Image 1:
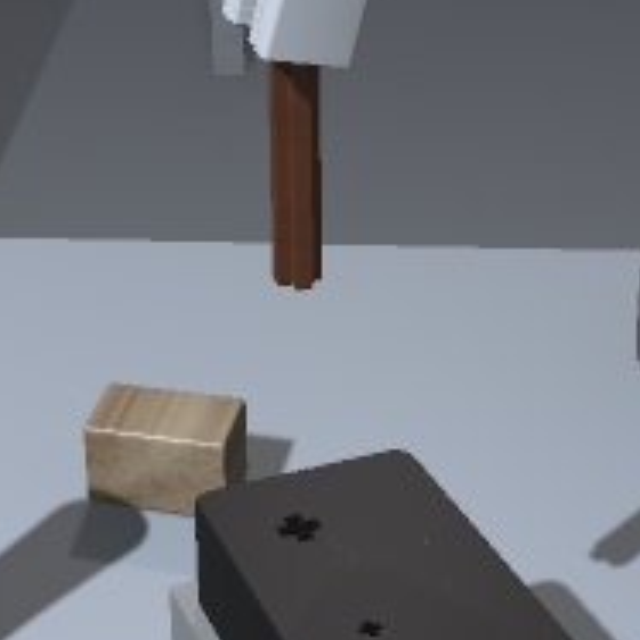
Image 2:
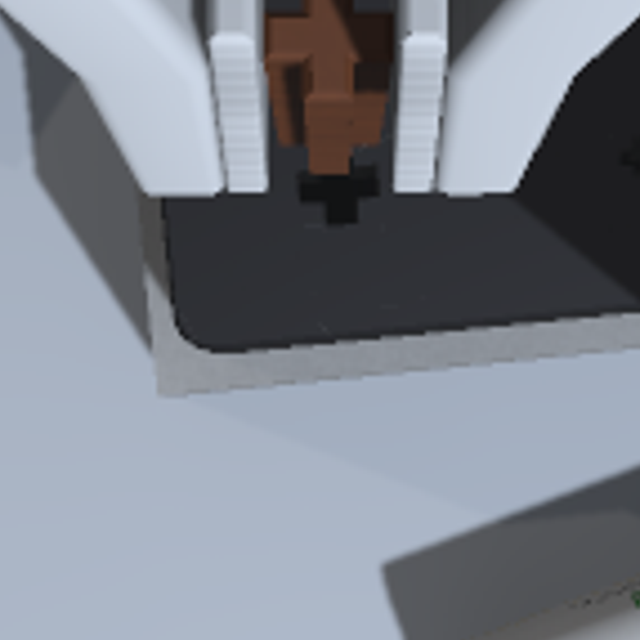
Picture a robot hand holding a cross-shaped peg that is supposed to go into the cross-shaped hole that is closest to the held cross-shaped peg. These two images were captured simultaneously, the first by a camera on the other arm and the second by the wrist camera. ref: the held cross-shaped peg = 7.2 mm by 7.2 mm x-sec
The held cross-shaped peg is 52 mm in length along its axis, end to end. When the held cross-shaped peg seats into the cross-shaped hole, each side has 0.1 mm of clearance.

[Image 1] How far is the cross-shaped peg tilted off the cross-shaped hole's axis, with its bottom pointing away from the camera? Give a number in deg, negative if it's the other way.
0
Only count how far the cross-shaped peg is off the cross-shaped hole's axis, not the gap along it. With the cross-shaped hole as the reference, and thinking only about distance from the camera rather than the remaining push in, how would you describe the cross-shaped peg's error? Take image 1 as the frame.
Further from the camera than the target
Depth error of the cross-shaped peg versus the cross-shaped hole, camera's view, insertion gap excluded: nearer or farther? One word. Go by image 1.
farther
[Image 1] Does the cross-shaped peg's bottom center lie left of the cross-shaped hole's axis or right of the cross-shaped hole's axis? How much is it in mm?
0 mm
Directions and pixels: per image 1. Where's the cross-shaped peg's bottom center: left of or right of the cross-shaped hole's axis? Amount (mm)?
0 mm
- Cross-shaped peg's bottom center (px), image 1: (297, 281)
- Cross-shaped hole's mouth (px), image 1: (299, 527)
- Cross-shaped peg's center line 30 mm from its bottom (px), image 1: (294, 105)
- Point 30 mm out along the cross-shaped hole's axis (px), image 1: (296, 371)
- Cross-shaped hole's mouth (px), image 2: (338, 184)
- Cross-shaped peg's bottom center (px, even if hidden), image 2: (329, 127)
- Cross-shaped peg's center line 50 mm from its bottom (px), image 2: (328, 38)
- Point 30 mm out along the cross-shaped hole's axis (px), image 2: (339, 155)
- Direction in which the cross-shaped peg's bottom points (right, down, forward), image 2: [-0.10, 0.01, 0.99]
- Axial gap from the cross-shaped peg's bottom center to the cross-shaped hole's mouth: 46 mm
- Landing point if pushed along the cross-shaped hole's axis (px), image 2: (329, 177)
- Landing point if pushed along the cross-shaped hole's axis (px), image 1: (301, 524)
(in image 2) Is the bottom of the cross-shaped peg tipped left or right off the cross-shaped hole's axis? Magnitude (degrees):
0 deg
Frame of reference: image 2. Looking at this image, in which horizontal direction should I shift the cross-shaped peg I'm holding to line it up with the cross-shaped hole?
To the right.
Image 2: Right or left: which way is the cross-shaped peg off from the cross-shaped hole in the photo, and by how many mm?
Left, 1 mm
